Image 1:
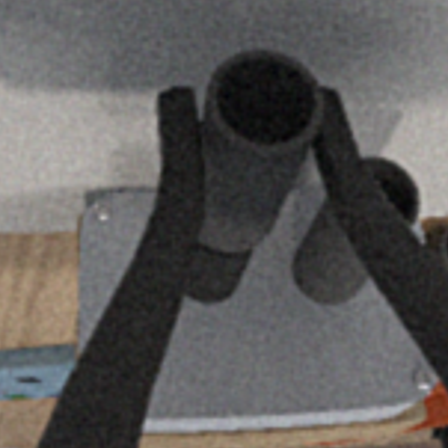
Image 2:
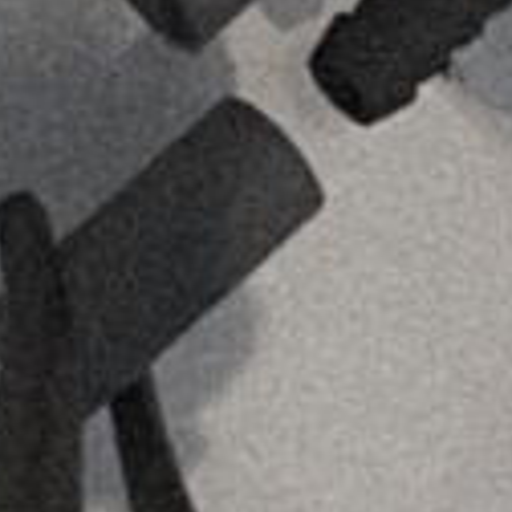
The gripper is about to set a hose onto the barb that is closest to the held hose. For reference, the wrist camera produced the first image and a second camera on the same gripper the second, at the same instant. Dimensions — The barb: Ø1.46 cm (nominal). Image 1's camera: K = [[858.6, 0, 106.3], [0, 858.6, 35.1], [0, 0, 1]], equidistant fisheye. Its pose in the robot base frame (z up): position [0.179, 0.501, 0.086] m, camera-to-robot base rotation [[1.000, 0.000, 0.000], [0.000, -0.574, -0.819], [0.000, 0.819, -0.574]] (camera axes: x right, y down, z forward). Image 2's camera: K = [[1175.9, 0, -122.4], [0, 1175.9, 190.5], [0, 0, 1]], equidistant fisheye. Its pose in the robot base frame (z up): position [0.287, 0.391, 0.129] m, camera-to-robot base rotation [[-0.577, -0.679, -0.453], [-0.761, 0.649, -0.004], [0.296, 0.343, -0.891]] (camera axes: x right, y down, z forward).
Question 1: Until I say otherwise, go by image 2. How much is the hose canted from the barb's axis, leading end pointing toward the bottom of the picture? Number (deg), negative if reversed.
0

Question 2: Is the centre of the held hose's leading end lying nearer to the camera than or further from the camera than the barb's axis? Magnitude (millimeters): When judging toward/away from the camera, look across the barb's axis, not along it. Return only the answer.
0.0 mm
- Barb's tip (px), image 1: (222, 231)
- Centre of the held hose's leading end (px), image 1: (230, 208)
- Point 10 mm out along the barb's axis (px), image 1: (228, 212)
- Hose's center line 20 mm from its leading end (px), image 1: (245, 162)
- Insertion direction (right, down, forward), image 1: [0.00, 0.57, 0.82]
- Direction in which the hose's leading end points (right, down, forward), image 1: [0.00, 0.57, 0.82]
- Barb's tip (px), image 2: (340, 91)
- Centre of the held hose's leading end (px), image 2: (273, 151)
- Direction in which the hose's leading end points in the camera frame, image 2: [0.76, -0.65, 0.01]
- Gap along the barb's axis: 11.5 mm
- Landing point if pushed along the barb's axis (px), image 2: (339, 90)
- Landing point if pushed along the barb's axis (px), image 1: (223, 231)

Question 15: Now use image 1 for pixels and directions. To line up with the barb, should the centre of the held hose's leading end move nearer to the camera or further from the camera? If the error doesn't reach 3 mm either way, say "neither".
neither
